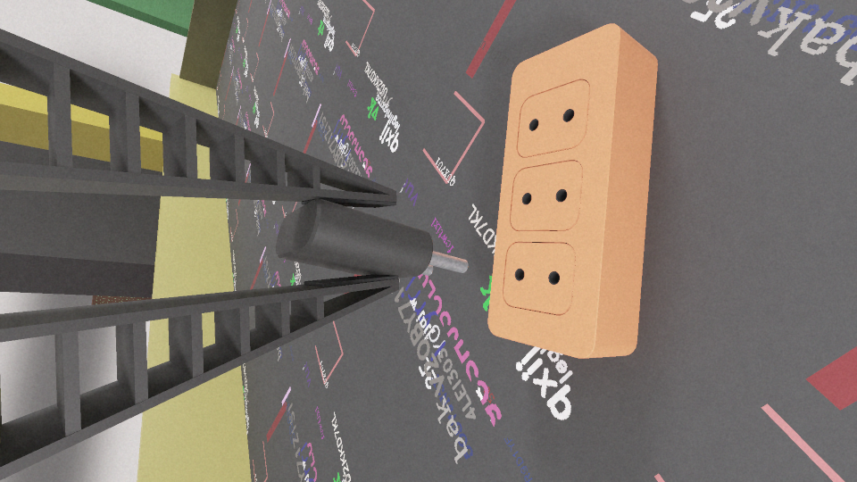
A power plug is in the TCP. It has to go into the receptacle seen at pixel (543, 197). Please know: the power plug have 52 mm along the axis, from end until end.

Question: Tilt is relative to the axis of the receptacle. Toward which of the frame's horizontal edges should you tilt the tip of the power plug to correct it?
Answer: Toward the top edge
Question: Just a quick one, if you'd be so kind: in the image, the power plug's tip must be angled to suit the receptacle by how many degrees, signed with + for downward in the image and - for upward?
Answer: -6°
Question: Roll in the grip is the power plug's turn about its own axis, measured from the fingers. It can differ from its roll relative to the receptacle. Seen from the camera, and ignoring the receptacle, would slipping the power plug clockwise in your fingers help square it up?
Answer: Yes
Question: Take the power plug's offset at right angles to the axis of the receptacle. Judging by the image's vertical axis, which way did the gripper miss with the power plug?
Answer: Down
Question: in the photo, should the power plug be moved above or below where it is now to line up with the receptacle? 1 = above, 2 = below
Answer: 1
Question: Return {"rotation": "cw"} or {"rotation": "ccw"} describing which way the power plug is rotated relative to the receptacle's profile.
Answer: {"rotation": "ccw"}
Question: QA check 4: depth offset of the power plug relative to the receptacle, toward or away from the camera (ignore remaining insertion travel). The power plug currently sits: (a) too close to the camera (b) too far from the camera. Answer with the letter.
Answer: a
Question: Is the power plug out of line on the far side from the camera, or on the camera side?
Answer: On the camera side, 18.0 mm.
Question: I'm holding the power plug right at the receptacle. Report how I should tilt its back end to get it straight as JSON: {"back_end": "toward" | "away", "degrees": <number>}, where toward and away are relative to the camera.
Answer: {"back_end": "toward", "degrees": 4}
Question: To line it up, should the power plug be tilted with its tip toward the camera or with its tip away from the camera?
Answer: Tilt it 4° with its tip away from the camera.
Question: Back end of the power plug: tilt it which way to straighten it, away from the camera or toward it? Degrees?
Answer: Toward the camera, 4°
